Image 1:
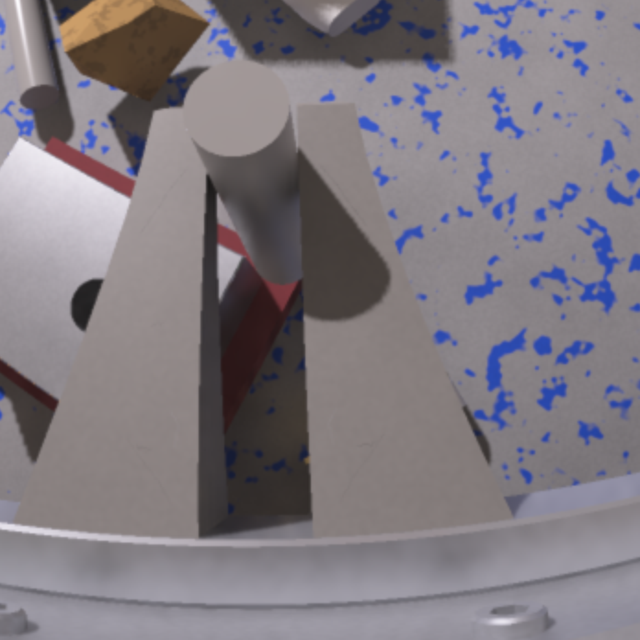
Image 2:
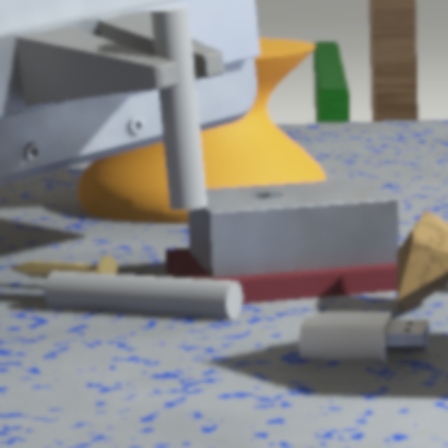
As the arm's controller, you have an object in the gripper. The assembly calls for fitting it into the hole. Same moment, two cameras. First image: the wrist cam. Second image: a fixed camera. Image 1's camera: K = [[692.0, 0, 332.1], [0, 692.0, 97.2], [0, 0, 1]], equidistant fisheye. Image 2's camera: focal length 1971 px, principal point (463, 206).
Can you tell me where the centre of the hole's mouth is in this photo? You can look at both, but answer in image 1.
(96, 306)
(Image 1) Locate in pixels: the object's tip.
(282, 255)
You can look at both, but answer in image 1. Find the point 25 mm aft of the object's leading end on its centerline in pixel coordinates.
(265, 202)
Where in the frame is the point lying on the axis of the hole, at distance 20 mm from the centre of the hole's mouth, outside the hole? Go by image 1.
(41, 278)
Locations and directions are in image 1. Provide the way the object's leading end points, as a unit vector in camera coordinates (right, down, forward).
[0.01, 0.46, 0.89]
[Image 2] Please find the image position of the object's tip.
(188, 205)
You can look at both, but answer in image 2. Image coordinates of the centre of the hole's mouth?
(264, 195)
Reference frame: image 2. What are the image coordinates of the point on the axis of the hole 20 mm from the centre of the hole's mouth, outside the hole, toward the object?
(261, 121)
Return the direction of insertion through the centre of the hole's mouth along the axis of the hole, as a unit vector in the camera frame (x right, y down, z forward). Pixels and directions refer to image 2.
[0.02, 0.98, 0.18]
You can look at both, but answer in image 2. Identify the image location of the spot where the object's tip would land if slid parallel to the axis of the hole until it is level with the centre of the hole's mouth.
(188, 215)
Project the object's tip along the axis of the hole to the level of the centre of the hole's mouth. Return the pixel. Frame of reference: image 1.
(285, 259)
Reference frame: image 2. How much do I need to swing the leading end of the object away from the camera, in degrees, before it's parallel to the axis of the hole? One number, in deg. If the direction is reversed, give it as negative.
-2
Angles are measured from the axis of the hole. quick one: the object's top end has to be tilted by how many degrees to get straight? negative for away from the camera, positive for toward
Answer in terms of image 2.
-2°
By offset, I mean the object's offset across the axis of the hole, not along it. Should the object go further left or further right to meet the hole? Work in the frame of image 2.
right
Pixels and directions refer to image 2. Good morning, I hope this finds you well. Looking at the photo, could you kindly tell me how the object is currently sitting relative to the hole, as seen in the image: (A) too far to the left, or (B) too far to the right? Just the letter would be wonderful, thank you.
A
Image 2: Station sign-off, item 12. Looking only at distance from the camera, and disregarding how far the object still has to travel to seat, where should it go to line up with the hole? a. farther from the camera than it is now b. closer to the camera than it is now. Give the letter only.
a
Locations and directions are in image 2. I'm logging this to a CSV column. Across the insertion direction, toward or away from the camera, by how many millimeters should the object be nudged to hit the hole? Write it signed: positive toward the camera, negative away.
-25.3
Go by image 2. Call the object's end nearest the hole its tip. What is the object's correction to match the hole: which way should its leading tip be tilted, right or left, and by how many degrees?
Left, 3 degrees
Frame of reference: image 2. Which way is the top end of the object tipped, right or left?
It's tipped left.
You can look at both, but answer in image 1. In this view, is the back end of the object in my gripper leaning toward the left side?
No
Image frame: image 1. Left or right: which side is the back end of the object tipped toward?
Right
